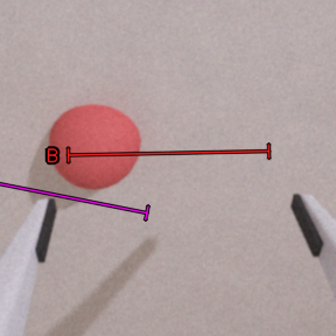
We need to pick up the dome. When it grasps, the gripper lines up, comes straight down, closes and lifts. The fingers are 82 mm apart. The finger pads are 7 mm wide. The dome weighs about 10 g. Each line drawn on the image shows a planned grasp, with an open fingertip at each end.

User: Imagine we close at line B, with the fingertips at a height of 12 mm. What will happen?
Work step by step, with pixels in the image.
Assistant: Open fingertips: (68, 155) and (268, 151)
Way in: a finger hits the dome at (65, 168).
Answer: A finger hits the dome on the way in.
